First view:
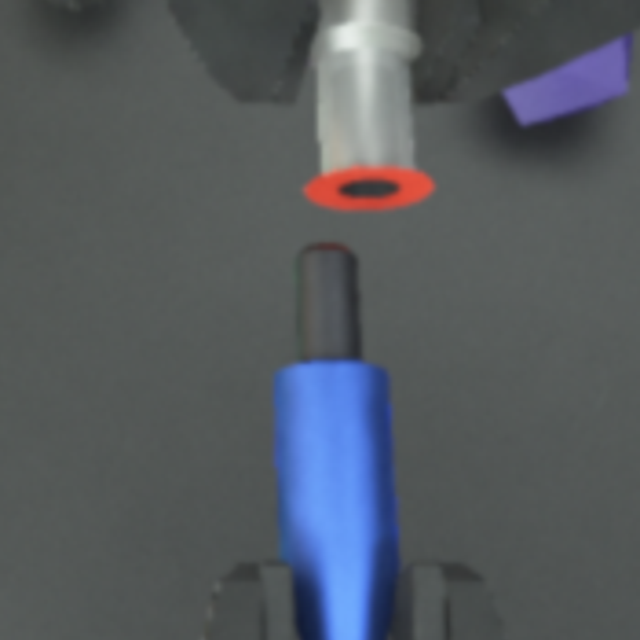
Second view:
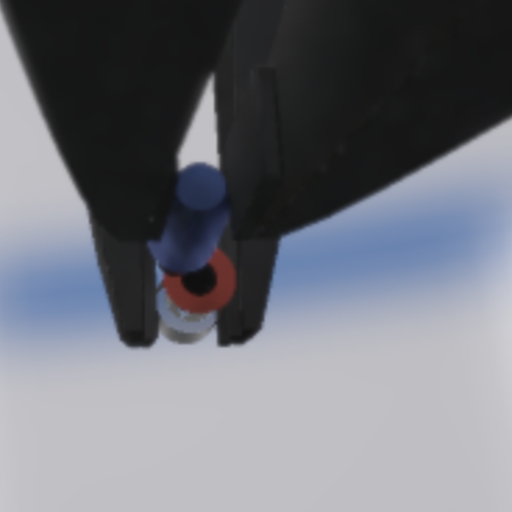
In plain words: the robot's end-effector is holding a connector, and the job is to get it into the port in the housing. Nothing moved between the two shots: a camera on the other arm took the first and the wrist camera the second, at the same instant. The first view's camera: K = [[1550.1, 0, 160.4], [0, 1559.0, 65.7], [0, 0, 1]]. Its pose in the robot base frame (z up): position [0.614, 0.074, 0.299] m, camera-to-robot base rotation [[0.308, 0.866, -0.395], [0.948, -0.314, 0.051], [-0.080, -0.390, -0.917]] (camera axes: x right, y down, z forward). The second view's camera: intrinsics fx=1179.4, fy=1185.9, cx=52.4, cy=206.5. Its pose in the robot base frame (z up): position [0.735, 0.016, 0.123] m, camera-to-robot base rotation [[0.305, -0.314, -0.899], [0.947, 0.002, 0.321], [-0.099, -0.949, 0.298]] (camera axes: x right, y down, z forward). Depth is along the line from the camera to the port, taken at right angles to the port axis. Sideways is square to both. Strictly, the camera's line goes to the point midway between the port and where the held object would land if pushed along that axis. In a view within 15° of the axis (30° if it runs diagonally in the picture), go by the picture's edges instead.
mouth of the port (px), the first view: (369, 188)
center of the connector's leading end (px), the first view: (325, 249)
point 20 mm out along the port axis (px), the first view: (382, 413)
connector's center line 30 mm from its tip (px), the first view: (341, 613)
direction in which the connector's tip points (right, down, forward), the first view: [0.00, -0.91, 0.41]
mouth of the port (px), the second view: (198, 278)
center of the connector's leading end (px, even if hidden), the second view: (174, 261)
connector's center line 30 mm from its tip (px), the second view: (197, 195)
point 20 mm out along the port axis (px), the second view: (215, 240)
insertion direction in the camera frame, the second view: [0.00, 0.32, 0.95]
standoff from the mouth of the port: 6.0 mm
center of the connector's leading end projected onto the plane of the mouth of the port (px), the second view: (170, 271)
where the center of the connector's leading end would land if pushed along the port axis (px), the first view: (322, 184)
